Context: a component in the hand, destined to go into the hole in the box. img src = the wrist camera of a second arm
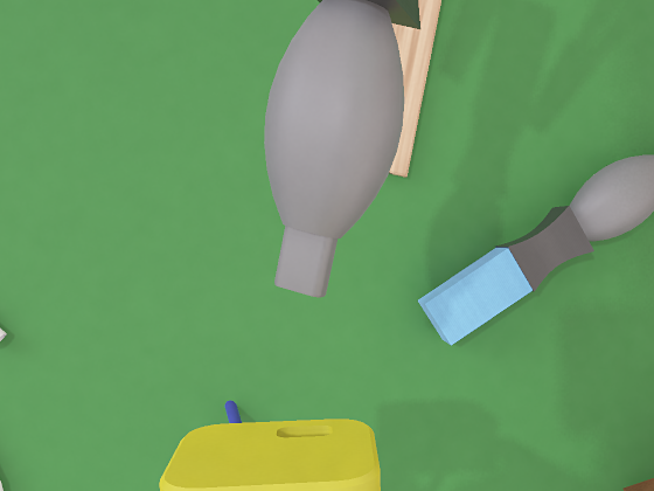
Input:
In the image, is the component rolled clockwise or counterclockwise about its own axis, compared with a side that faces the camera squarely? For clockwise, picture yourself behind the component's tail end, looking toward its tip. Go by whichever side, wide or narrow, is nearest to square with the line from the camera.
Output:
clockwise
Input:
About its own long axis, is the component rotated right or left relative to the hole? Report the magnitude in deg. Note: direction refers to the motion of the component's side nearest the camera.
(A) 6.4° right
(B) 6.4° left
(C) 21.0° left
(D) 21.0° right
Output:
C
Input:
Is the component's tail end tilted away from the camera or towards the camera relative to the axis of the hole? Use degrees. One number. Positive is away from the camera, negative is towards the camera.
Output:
0.2
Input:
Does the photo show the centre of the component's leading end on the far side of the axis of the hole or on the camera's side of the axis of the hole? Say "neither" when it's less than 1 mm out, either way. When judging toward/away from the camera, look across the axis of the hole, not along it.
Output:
far side
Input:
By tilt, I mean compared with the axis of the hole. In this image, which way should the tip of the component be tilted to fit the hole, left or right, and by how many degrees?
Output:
Right, 14.6 degrees
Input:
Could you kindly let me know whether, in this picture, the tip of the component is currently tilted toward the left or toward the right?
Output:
The tip is tilted toward the left.
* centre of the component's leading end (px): [299, 290]
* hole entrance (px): [304, 431]
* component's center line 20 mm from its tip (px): [325, 166]
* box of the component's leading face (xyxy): [272, 283, 326, 298]
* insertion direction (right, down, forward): [0.00, 0.95, 0.32]
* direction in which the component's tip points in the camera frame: [-0.24, 0.93, 0.26]
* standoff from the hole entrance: 22.6 mm
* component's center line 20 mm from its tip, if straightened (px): [292, 162]
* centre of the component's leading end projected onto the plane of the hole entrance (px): [307, 420]
